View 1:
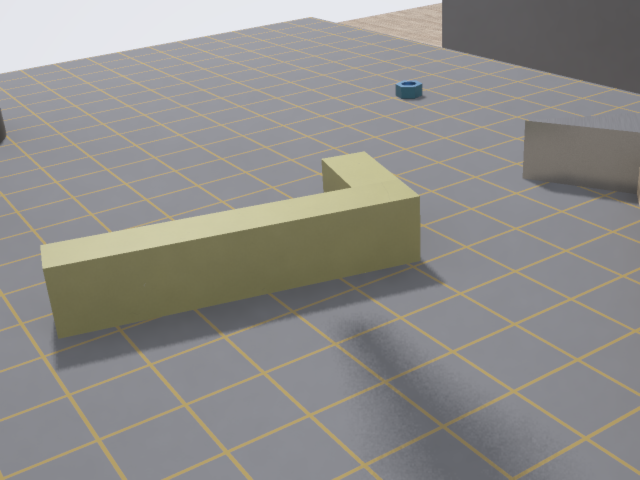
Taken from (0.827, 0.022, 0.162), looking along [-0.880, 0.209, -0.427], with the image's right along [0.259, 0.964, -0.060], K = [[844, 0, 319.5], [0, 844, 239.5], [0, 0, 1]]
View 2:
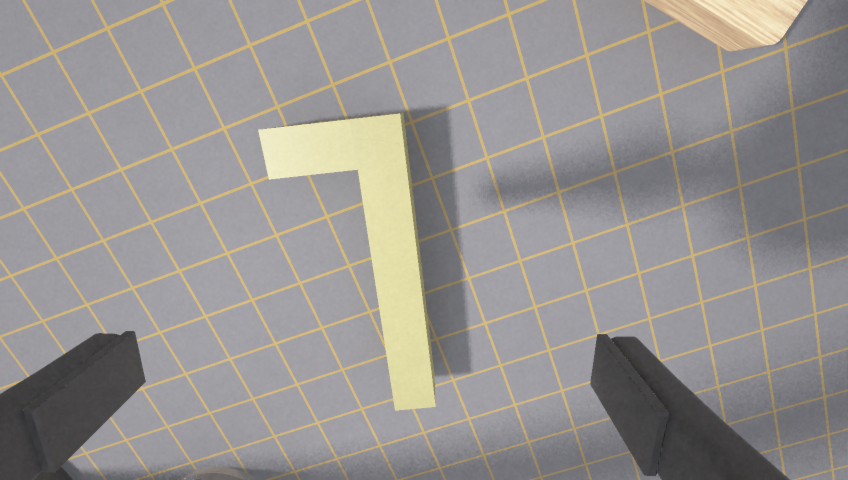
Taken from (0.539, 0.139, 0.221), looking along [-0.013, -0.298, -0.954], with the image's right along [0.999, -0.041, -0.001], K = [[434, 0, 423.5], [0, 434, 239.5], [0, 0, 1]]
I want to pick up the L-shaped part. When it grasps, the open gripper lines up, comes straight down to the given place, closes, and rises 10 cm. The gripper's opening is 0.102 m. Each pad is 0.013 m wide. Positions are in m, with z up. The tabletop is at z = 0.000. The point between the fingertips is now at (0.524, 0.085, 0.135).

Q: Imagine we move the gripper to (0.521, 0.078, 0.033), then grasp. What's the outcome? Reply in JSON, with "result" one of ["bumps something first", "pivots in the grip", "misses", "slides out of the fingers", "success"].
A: {"result": "misses"}

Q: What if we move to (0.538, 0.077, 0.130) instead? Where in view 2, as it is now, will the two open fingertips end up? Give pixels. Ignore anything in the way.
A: (223, 371) and (644, 373)

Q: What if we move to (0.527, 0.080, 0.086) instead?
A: (245, 287) and (548, 289)

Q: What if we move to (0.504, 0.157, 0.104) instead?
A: (70, 32) and (487, 34)

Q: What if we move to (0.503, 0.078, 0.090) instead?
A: (169, 300) and (477, 302)
